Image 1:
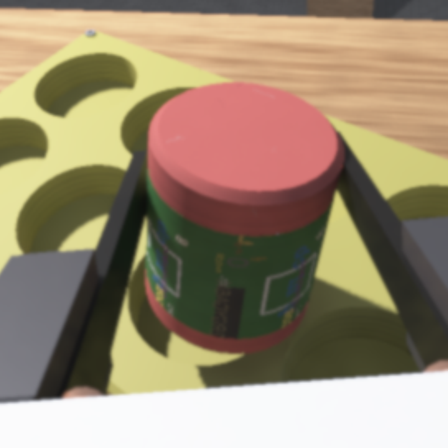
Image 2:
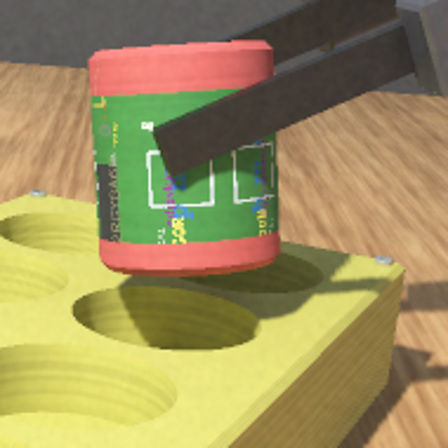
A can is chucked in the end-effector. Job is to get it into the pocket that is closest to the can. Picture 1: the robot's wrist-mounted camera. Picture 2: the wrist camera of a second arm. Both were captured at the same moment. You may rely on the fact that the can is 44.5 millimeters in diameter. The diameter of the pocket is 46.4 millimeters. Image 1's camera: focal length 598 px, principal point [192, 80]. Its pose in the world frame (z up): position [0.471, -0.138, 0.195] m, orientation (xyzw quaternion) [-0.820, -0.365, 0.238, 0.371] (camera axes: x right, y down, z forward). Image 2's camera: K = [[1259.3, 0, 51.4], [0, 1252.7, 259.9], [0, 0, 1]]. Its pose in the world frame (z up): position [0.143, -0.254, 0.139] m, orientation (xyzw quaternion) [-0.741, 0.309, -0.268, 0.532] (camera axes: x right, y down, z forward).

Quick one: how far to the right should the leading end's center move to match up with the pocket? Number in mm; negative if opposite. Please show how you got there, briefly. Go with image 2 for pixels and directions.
Leading end at [189, 263], pocket at [166, 316]
Gap along the axis ≈ 11.5 mm
Pushed straight in, it lands at [185, 306]
Its miss has a component of 18.0 px to the right
Scale that way ≈ 4.06 px/mm
Offset = 18.0 / 4.06 = 4.4 mm
=> -4.4
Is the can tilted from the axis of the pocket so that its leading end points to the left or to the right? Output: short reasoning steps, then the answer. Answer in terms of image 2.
Leading end at [189, 263]
50 mm back along its center line: [180, 60]
If it were straight, that would be at [210, 62]
The difference has a component of 30.7 px to the left
At about 4.2 px/mm, that's 30.7 / 4.2 = 7.3 mm
Its rear end leans asin(7.3 / 50) = 8° that way, so its leading end points to the right
=> right
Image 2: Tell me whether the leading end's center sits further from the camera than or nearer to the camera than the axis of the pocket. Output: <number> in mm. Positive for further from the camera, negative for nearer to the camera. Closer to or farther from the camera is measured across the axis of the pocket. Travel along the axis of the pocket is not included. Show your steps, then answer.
Image 2: leading end at [189, 263], pocket at [166, 316]
Image 1: leading end at [226, 284], pocket at [204, 288]
Let g be the gap along the axis, d the offset away from image 2's camera, and s the offset to the right in image 2
s ≈ 4.4 mm
In image 2 it looks 13.7 mm out along the axis: 0.95 g + 0.33 d = 13.7
In image 1 it looks 6.1 mm across the axis (right is positive): 0.9 d - 0.43 s = 6.1
Solving: g = 11.3 mm, d = 8.9 mm
=> 8.9
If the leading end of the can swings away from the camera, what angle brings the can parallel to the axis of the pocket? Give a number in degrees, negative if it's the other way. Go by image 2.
8
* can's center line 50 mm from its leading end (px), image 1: [245, 141]
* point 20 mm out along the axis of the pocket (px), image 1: [196, 246]
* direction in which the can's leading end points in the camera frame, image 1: [-0.06, 0.84, 0.53]
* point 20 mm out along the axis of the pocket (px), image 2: [174, 238]
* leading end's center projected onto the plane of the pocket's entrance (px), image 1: [230, 307]
